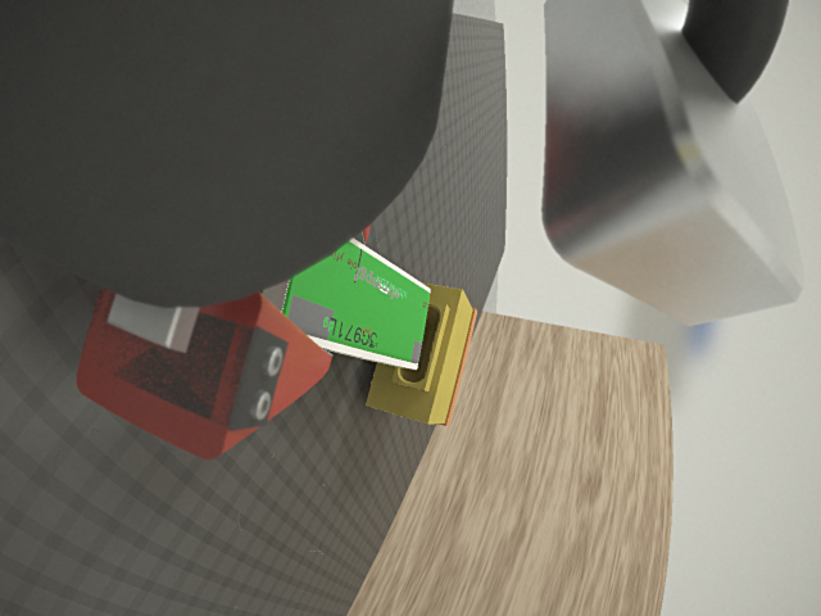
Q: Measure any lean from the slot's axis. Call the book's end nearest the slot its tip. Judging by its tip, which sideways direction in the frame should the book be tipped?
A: Left
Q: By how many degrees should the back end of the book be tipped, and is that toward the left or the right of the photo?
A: 11°, toward the right.
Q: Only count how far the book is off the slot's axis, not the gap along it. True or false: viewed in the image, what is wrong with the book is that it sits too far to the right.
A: True
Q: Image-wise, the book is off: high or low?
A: High
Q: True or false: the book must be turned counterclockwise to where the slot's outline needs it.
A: False
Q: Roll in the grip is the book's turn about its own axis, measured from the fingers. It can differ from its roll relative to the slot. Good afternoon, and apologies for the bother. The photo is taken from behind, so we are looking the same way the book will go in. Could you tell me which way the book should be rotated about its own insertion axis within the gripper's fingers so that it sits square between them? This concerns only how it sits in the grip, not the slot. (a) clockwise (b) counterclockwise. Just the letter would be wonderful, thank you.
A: a
